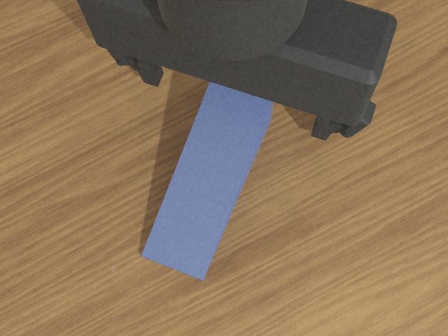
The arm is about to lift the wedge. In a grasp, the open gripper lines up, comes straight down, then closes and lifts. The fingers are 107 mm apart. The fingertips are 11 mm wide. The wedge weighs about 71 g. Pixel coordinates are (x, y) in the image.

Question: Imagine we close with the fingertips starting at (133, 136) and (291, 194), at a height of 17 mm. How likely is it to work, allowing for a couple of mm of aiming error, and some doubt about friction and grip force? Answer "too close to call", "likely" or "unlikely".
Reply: too close to call
